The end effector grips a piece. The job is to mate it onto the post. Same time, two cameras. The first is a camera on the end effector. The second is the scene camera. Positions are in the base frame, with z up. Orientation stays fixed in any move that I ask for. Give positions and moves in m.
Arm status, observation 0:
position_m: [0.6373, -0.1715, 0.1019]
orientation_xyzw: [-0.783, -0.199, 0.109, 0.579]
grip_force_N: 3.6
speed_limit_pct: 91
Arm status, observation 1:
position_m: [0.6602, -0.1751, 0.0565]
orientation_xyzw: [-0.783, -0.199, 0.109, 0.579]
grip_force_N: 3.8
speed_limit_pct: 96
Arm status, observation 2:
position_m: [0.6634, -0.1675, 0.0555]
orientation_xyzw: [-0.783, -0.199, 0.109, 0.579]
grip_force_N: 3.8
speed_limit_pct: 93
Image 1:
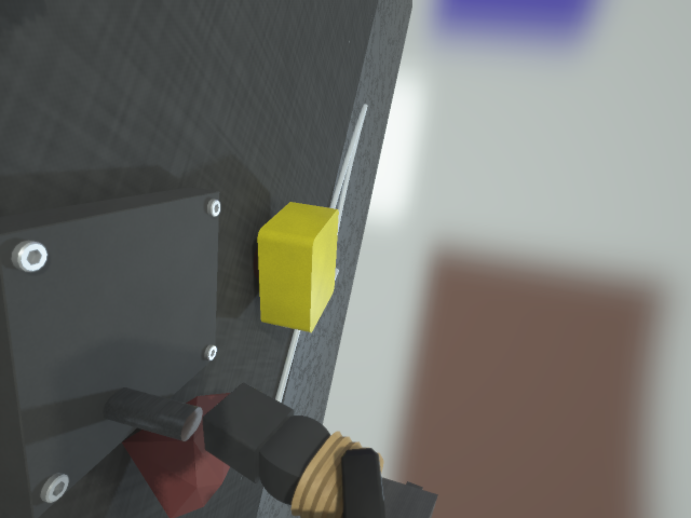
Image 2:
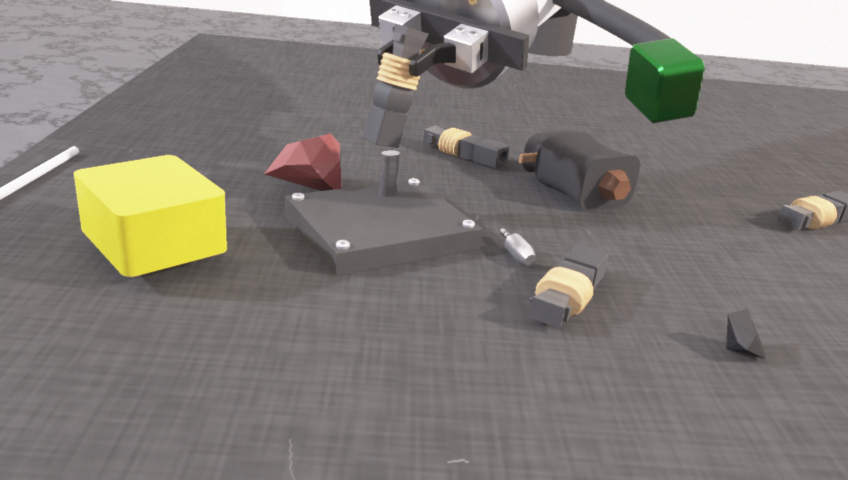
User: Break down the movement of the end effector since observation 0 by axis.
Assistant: [0.0261, 0.0040, -0.0464]
